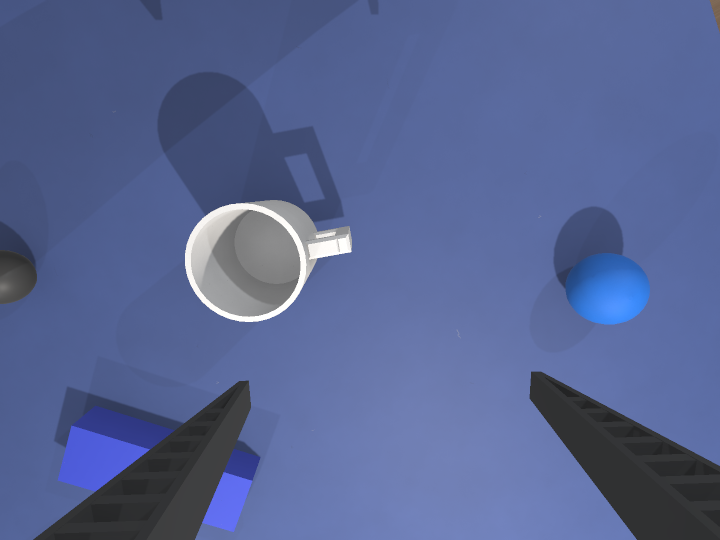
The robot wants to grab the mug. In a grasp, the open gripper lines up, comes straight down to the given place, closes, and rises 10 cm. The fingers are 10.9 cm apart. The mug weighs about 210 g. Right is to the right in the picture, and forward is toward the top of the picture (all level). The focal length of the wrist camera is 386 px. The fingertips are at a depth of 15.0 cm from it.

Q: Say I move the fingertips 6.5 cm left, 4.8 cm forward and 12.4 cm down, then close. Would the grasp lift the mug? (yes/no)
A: yes

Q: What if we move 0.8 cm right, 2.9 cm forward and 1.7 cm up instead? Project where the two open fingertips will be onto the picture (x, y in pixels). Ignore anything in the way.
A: [254, 339] and [584, 329]

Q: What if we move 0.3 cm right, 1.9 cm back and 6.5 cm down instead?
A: [287, 364] and [481, 358]

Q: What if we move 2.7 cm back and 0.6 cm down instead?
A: [257, 447] and [518, 438]

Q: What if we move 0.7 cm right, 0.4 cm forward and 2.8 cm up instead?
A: [246, 428] and [591, 417]
